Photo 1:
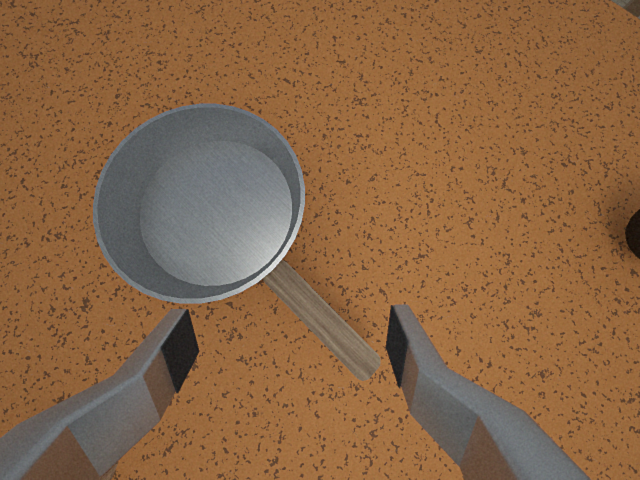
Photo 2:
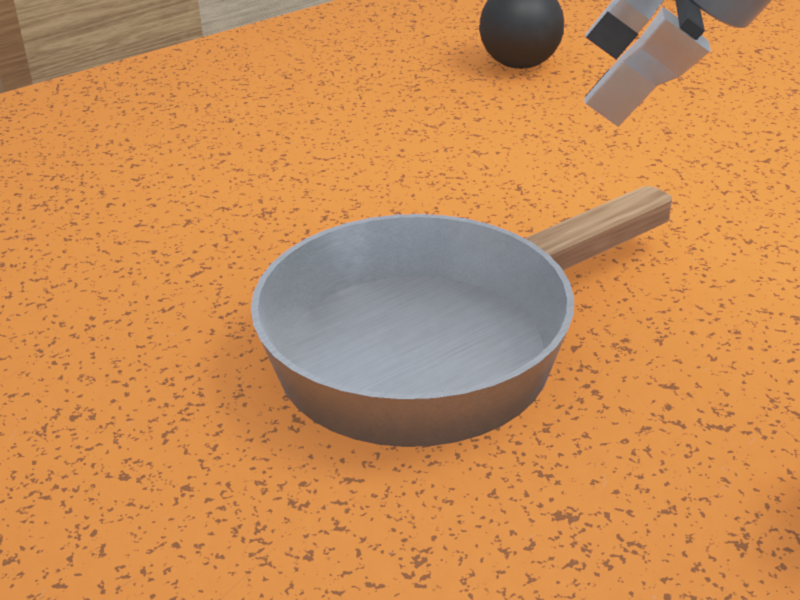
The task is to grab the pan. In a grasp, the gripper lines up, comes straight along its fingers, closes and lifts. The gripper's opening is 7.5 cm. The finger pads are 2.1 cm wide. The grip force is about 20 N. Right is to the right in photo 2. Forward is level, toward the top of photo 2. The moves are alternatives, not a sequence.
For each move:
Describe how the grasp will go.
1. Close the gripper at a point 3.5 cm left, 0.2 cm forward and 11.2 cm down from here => A finger hits the pan on the way in.
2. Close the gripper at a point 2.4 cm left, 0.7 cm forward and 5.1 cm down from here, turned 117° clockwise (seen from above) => The fingers miss it, and close on air.
